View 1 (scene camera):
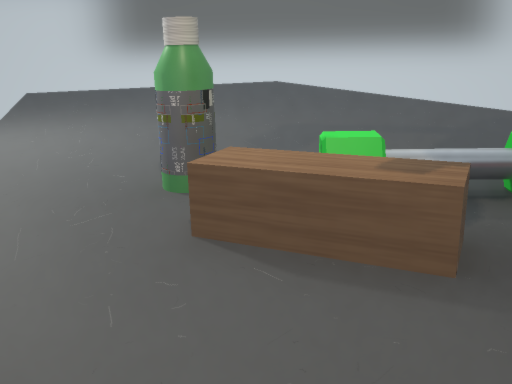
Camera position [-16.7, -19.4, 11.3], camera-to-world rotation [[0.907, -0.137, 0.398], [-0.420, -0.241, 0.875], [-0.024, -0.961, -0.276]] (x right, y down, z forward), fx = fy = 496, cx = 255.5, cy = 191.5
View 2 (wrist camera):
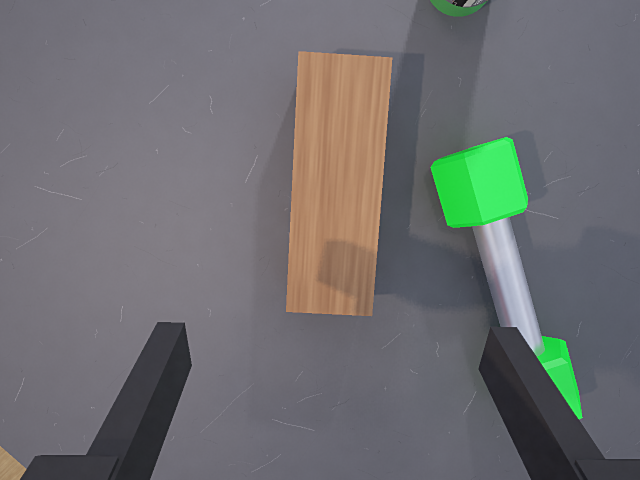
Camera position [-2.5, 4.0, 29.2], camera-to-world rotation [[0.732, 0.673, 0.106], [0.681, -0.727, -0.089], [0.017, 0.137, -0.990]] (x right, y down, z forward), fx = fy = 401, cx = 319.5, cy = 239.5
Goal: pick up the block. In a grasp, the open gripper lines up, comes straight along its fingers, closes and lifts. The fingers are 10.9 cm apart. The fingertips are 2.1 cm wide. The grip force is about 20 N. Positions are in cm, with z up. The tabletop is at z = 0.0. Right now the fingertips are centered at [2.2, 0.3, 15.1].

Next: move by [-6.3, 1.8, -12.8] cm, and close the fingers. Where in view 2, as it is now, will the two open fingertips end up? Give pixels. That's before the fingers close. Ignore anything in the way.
[193, 186] and [357, 189]

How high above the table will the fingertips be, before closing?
2.3 cm

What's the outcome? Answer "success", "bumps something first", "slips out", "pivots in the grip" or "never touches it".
bumps something first
